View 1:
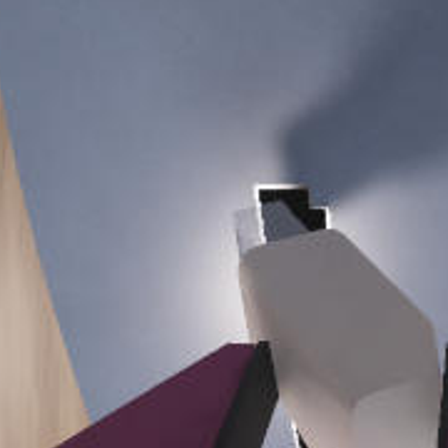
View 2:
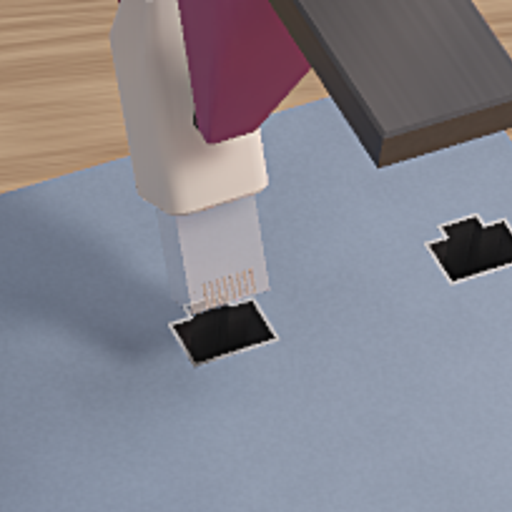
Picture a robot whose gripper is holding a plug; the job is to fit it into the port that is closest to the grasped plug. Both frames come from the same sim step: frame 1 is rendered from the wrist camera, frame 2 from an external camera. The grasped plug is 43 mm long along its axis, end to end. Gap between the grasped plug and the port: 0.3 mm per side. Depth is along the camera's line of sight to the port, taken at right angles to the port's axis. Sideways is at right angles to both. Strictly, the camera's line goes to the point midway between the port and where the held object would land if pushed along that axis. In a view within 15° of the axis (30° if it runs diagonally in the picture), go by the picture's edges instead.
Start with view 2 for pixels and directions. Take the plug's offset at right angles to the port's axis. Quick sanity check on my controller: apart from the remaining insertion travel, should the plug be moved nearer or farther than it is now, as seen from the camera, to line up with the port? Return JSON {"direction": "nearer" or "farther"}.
{"direction": "farther"}
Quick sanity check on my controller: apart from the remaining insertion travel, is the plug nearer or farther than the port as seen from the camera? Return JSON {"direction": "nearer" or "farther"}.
{"direction": "nearer"}
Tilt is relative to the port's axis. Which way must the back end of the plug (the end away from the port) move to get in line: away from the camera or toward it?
Toward it
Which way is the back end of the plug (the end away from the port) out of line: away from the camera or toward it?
Away from the camera
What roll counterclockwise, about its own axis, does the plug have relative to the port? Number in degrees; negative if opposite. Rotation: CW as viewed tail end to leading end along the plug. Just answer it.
0.0
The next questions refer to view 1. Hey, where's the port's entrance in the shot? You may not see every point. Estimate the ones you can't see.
(287,228)
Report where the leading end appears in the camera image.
(261,246)
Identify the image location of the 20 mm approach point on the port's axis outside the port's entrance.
(250,299)
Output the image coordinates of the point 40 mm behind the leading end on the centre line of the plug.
(385,409)
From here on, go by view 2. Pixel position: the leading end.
(221,296)
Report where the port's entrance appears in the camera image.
(223,332)
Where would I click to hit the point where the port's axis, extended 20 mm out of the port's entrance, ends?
(237,235)
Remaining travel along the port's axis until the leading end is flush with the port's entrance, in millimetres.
9.5 mm
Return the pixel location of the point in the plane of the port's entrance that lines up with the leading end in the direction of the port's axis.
(214,341)
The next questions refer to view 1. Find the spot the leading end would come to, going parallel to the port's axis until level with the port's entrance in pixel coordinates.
(278,215)
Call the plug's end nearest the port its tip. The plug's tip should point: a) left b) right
b
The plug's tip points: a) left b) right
a
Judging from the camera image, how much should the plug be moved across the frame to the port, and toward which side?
1.9 mm toward the right
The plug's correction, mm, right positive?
1.9 mm
